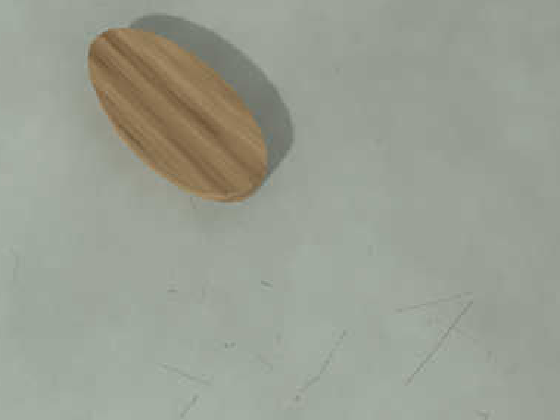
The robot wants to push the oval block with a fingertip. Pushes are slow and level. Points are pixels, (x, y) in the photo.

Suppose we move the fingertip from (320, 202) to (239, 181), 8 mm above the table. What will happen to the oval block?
It slides, and turns clockwise by about 15° (seen from above).
